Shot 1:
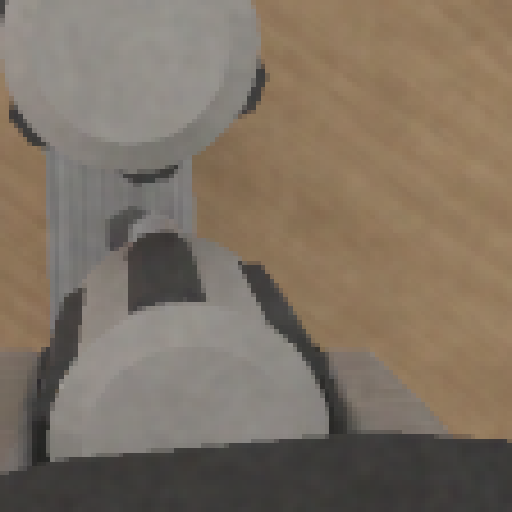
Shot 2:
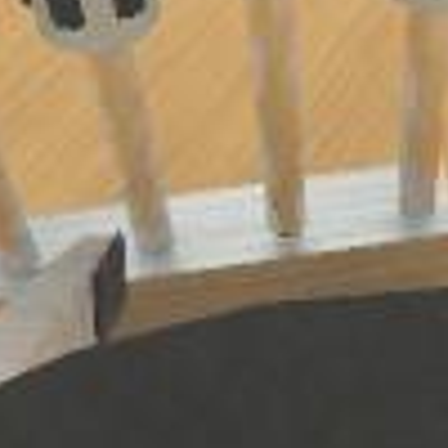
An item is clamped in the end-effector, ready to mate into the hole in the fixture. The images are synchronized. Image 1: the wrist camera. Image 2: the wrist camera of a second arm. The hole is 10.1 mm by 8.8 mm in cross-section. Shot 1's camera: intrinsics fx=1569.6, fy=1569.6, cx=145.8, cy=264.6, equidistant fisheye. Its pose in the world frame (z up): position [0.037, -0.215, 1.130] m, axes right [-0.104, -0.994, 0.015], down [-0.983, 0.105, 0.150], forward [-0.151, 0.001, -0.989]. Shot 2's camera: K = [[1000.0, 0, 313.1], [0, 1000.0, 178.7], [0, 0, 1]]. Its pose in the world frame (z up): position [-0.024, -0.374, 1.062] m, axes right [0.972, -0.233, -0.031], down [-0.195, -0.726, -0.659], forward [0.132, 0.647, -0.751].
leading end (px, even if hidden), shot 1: [155, 239]
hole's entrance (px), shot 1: [132, 234]
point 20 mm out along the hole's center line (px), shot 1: [133, 250]
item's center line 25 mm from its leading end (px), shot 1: [159, 260]
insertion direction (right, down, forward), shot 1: [-0.02, -0.15, 0.99]
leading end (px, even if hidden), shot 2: [287, 222]
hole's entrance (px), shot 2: [287, 223]
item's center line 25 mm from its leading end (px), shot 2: [281, 155]
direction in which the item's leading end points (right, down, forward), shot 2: [0.03, 0.66, 0.75]
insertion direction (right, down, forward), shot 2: [0.03, 0.66, 0.75]
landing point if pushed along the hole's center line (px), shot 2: [288, 235]
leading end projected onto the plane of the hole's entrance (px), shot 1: [155, 235]
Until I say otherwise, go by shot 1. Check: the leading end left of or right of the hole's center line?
right
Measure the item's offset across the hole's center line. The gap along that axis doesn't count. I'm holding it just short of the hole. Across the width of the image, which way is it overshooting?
To the right.
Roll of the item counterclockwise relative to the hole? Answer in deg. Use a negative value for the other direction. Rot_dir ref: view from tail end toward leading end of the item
0
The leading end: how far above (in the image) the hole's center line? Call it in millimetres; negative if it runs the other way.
0
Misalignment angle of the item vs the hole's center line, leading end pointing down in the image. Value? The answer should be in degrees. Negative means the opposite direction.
0
